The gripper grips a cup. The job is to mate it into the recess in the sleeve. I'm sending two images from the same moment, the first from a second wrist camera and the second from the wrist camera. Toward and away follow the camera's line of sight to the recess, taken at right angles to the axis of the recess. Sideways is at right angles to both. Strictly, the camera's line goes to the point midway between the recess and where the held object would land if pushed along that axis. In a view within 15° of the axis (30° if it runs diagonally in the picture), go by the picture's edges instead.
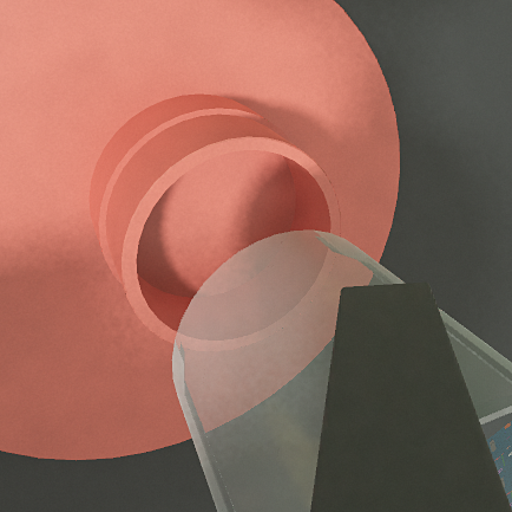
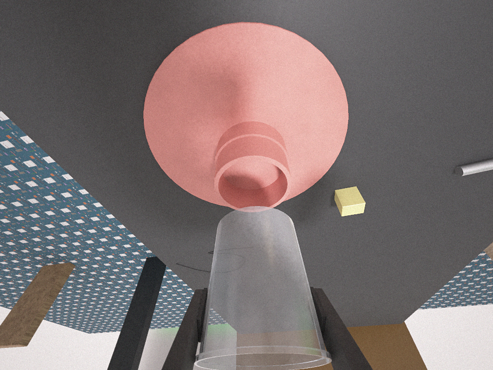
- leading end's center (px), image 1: (286,336)
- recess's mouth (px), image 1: (240,247)
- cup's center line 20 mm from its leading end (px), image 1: (324,388)
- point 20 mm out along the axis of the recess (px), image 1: (265,277)
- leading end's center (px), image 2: (255,230)
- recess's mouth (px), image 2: (252,187)
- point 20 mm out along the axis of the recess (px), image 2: (253,205)
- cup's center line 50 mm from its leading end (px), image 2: (259,314)
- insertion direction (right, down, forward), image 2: [-0.01, -0.69, 0.72]
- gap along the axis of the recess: 47.4 mm
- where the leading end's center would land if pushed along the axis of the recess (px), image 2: (253,183)
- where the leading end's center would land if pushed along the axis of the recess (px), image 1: (222,252)
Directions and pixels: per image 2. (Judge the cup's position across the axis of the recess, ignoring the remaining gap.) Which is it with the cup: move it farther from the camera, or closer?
Move it farther from the camera, 5.4 mm.
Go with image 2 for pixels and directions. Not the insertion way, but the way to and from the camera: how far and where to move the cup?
5.4 mm farther from the camera
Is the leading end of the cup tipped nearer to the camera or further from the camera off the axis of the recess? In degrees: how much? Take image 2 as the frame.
0°
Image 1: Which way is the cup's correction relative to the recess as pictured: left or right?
Right
